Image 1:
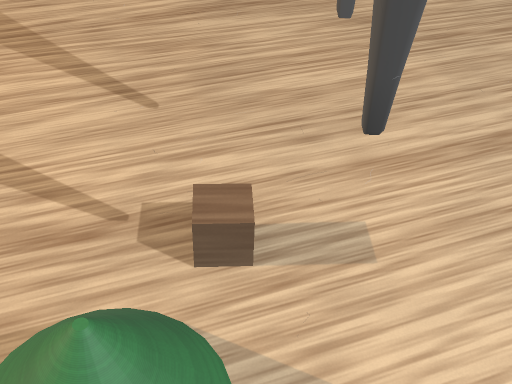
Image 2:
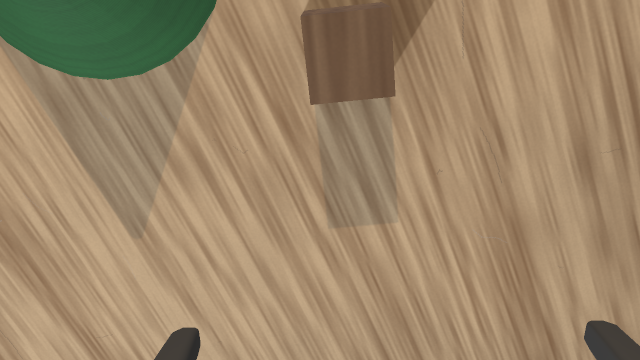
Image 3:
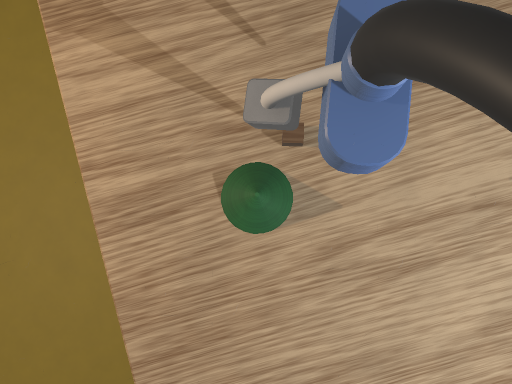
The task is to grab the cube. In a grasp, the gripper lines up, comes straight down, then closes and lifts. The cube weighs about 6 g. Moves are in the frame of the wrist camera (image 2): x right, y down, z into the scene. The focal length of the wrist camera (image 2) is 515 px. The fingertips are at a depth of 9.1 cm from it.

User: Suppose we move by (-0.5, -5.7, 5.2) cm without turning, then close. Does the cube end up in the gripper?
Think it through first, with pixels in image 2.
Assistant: Open fingertips: (225, 76) and (469, 69)
Their height above the table: 0.5 cm
Way in: clear.
The fingers overlap it by 1.6 cm from their tips.
Width at the pads: 2.1 cm
Once gripped, the pads press on it head-on.
Weight: about 6 g
Center of mass: (347, 51), 0.7 cm horizontally from the middle of where it's gripped
The pads can hold that.
Answer: Yes.
